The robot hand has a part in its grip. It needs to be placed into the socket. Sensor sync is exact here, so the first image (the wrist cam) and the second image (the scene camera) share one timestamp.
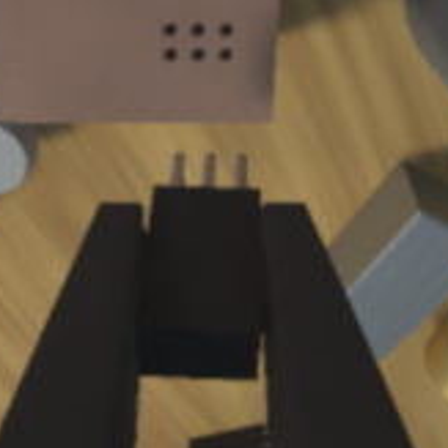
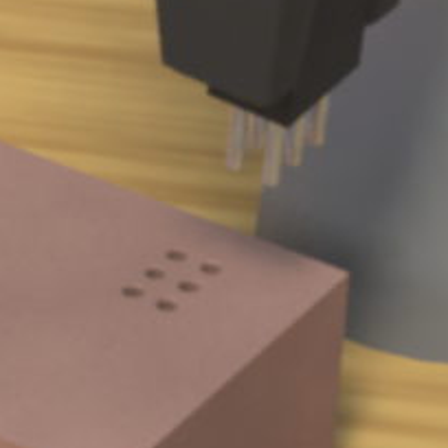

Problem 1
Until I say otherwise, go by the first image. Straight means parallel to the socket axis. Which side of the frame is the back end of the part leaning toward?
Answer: Left
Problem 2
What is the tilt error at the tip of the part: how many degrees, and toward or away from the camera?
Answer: 4.1° toward the camera
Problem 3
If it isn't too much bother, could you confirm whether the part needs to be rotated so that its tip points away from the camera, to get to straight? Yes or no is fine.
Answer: Yes
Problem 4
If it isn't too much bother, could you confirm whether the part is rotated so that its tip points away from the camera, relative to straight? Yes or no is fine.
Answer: No
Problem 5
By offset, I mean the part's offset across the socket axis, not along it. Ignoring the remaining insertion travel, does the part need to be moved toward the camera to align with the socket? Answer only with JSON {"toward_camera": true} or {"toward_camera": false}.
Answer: {"toward_camera": true}
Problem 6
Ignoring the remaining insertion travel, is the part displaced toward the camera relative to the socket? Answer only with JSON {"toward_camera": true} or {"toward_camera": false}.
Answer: {"toward_camera": false}
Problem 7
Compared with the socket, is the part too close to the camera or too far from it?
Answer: Too far
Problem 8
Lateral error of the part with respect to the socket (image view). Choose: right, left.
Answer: Right
